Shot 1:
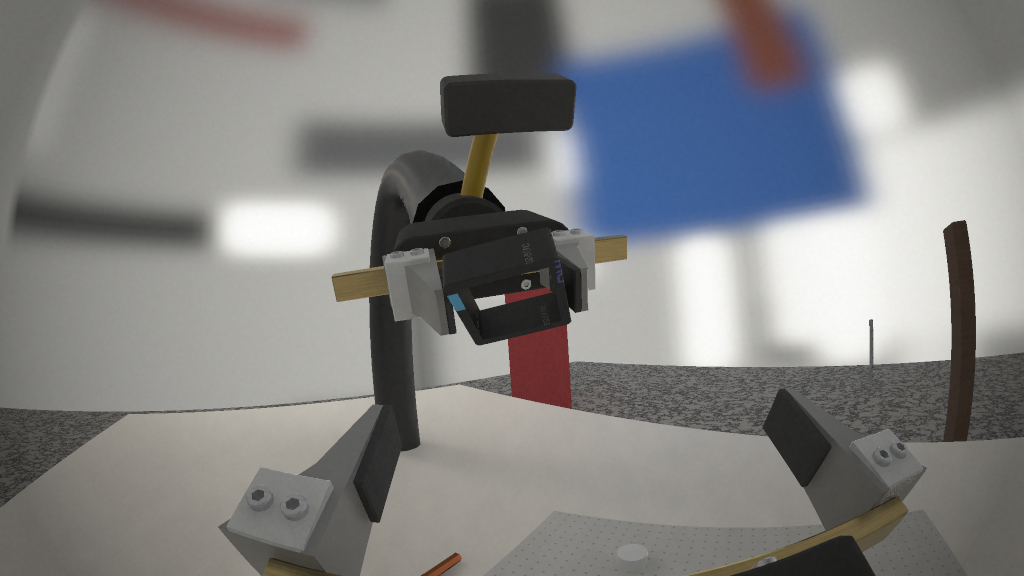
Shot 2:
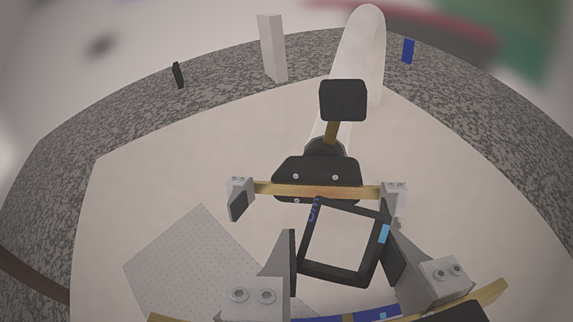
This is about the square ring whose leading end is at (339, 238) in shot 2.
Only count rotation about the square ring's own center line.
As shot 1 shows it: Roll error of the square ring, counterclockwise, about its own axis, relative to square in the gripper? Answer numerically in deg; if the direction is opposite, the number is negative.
17

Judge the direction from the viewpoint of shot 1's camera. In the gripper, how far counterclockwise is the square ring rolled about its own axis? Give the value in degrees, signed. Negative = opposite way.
17

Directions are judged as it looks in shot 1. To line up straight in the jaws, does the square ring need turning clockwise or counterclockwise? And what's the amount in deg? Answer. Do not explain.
Clockwise, 17°

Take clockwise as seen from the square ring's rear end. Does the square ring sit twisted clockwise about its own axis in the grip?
Yes

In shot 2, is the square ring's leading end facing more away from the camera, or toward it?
Away
